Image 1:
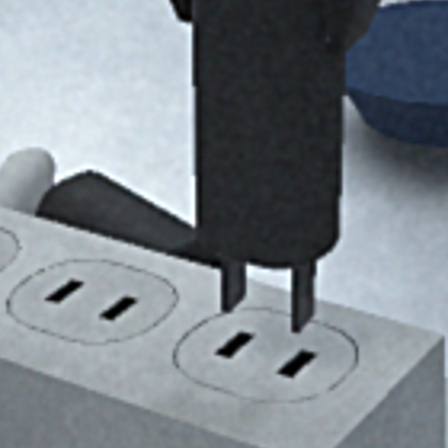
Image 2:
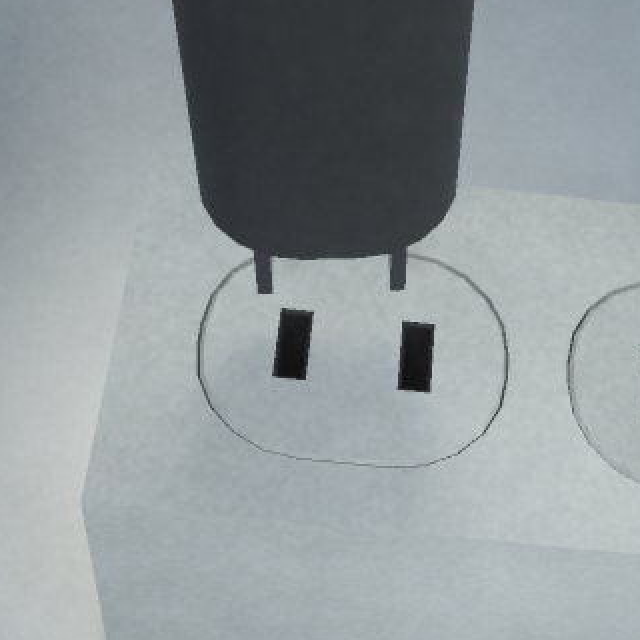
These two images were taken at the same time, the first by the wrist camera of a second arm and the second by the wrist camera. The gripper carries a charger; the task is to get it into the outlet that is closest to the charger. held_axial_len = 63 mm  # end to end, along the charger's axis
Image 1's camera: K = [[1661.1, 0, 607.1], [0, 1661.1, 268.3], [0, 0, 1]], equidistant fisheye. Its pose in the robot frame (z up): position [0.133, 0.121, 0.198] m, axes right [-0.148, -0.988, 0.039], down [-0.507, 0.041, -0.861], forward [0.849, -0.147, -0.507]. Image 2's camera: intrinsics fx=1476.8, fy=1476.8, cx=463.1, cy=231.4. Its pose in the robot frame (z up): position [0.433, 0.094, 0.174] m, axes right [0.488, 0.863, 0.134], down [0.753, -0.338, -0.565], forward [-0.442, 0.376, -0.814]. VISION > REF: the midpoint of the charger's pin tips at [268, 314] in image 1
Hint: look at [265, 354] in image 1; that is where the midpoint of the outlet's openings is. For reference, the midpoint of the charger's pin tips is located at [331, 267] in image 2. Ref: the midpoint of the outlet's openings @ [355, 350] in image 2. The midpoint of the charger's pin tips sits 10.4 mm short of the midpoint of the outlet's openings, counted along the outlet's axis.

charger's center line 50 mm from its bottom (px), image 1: [269, 36]
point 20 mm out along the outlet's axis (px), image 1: [257, 251]
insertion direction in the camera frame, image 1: [-0.04, 0.86, 0.51]
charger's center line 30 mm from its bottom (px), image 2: [326, 63]
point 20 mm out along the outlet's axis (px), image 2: [371, 241]
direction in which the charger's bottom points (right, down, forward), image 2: [-0.06, 0.57, 0.82]
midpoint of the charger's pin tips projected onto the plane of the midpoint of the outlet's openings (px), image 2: [324, 322]
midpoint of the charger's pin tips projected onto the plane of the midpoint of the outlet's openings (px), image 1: [272, 367]
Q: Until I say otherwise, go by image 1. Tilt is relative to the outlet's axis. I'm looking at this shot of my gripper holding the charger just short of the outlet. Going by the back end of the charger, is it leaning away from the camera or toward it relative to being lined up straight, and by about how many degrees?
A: Toward the camera, 2.6°
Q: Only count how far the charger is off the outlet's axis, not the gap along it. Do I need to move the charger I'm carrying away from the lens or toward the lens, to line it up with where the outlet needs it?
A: I need to move it away from the lens.
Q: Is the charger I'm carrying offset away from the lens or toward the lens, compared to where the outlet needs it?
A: It's offset toward the lens.
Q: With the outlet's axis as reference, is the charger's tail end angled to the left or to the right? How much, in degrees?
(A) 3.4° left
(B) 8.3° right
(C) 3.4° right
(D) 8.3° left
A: C
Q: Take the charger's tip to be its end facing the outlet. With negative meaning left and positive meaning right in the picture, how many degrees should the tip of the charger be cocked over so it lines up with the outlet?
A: 3.4°
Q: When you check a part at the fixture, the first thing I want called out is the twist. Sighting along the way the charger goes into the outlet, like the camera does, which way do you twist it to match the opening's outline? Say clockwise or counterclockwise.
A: clockwise
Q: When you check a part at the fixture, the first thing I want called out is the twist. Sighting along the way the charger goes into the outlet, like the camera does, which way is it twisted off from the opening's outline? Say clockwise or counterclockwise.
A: counterclockwise
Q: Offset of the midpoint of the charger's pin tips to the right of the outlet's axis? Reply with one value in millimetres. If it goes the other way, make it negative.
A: 1.0
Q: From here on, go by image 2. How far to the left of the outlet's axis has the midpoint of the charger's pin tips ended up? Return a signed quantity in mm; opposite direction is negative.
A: 3.4
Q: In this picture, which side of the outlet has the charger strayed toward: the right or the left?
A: It has strayed toward the left.
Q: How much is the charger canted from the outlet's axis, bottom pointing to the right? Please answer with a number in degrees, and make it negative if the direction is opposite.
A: 4.3
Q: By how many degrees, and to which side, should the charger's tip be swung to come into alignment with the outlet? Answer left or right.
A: 4.3 degrees, left
